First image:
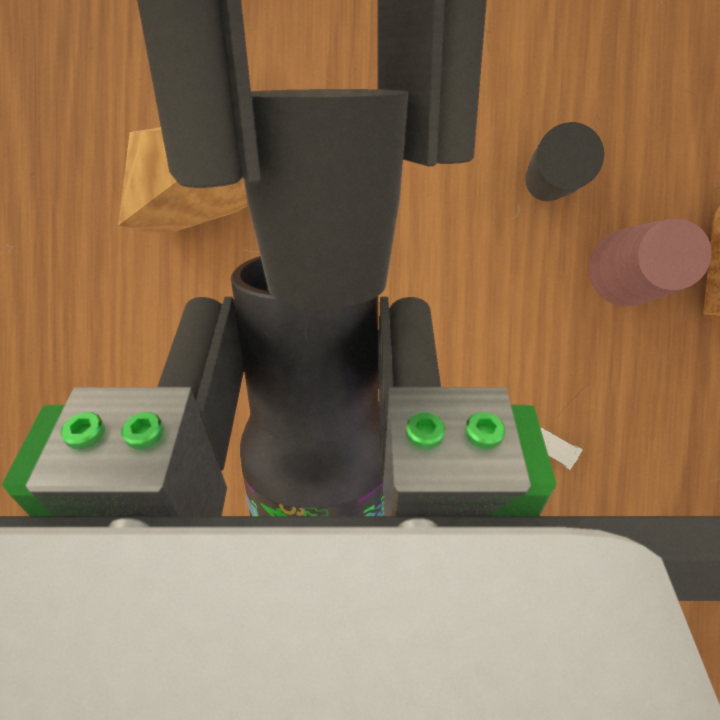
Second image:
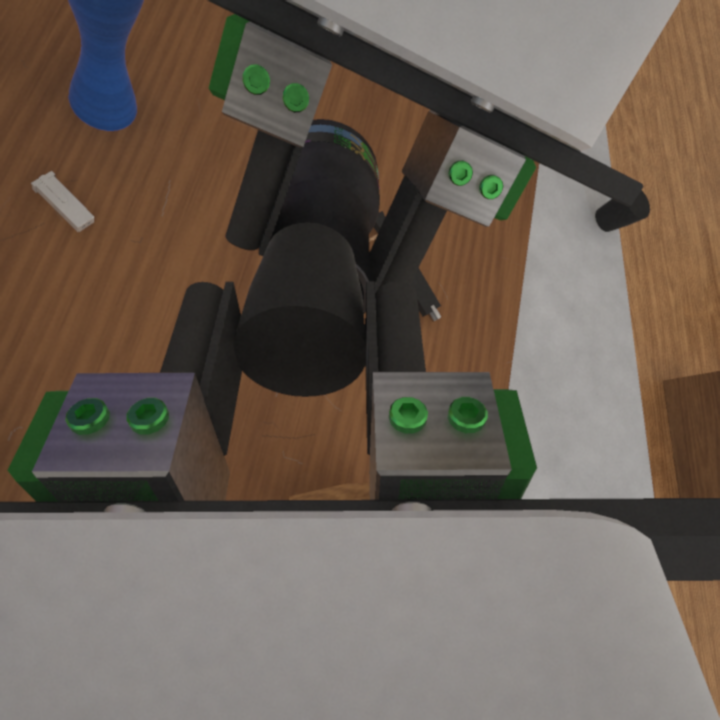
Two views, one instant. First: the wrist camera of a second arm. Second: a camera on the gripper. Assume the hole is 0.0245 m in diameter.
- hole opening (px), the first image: (305, 269)
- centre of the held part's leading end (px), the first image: (327, 284)
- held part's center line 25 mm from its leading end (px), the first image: (321, 126)
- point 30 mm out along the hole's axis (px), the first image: (292, 93)
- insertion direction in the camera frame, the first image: [0.02, 0.87, 0.49]
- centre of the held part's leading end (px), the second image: (310, 260)
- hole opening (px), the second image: (314, 295)
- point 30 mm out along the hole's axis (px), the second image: (307, 391)
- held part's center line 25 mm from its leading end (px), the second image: (302, 338)
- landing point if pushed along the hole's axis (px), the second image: (310, 258)
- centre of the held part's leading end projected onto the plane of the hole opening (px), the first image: (327, 289)
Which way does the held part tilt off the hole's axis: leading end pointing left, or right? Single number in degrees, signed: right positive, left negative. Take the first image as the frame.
-1
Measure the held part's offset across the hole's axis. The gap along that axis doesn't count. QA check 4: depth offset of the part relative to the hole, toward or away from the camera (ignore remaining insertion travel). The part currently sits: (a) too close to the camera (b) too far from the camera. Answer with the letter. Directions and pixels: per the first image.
a
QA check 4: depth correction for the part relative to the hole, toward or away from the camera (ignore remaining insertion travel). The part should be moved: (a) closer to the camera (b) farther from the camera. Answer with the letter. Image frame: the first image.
b
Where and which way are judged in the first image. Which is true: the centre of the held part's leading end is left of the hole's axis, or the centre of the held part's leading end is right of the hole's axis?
right
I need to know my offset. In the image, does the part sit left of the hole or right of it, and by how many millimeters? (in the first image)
Right of it, 3.9 mm
